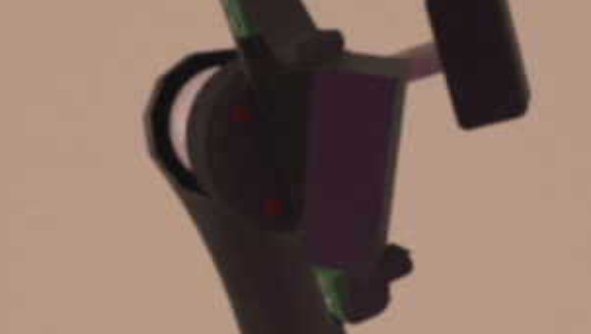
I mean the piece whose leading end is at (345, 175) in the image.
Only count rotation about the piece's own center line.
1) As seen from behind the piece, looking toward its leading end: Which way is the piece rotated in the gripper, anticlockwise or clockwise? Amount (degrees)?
23° anticlockwise
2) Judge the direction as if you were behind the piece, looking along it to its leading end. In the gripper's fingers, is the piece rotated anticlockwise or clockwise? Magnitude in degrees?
23° anticlockwise
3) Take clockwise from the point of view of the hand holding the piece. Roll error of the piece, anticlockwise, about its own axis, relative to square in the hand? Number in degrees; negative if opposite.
23
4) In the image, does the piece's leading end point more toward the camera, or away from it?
Toward
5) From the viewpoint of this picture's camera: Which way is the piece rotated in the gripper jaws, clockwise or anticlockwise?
Clockwise
